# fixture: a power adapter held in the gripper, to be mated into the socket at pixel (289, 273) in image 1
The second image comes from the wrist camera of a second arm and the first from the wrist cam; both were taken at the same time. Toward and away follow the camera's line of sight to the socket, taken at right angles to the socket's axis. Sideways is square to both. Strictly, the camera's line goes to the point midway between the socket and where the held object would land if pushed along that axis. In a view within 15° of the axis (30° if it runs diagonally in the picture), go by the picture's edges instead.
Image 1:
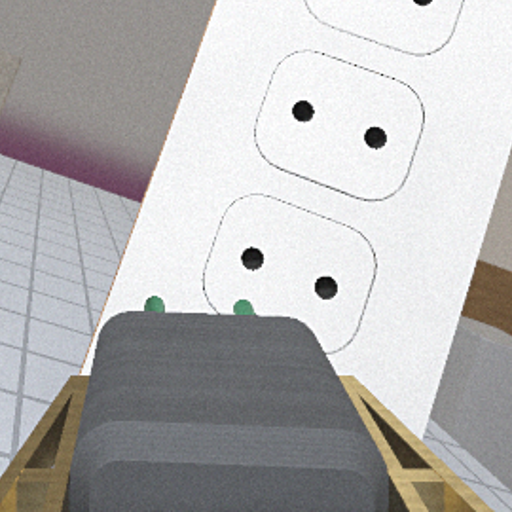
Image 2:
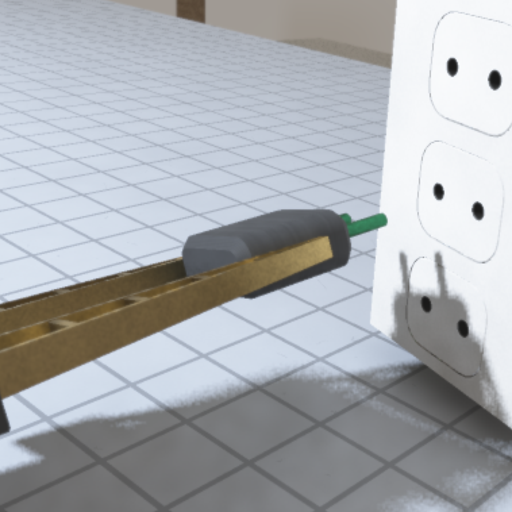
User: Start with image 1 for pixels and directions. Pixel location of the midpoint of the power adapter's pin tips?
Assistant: (198, 306)
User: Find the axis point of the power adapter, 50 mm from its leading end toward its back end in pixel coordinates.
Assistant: (227, 486)
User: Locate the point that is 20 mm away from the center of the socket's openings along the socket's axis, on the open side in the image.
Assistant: (306, 298)
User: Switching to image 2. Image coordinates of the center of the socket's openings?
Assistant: (457, 201)
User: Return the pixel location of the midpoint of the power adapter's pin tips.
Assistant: (365, 219)
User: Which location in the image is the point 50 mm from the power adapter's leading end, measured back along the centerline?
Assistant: (223, 264)
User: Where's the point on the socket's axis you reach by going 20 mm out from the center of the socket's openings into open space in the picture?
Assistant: (404, 209)
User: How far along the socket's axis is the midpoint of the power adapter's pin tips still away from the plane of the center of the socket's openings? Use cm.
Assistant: 1.9 cm
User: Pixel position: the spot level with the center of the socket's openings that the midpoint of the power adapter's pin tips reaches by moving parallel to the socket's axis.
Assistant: (414, 211)
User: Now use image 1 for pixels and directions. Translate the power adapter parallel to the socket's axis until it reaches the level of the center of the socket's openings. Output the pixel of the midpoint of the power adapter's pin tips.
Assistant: (196, 281)
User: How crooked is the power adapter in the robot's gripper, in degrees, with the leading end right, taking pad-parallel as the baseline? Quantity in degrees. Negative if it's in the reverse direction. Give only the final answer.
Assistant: 0
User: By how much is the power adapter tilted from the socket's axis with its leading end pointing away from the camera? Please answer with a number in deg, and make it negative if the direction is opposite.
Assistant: -8
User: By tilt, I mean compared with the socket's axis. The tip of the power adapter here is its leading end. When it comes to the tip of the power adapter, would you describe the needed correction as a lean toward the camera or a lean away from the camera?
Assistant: Away
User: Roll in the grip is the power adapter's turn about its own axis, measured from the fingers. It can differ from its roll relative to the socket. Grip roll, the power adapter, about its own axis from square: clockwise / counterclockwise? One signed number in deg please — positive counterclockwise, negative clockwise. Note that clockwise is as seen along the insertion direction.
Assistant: -2
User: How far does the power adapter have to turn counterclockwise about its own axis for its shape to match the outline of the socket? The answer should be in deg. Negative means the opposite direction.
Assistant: -18
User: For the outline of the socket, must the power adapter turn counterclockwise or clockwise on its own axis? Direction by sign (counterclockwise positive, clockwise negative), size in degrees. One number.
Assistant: -18
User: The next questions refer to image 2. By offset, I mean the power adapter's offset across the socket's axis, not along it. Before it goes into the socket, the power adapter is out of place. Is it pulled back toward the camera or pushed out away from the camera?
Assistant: Pushed out
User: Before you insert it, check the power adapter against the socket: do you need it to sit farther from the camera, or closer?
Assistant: Closer
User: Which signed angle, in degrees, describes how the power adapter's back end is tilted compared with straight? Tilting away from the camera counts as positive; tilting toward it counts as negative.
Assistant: -2°
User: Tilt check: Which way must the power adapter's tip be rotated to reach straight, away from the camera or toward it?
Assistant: The tip must be rotated 2° toward the camera.
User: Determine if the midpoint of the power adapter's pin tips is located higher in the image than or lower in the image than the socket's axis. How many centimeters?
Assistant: lower, 0.1 cm
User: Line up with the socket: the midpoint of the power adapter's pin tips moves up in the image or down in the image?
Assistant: up
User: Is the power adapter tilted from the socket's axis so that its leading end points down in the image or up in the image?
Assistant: up
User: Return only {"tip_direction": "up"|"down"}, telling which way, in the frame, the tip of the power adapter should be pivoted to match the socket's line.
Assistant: {"tip_direction": "down"}
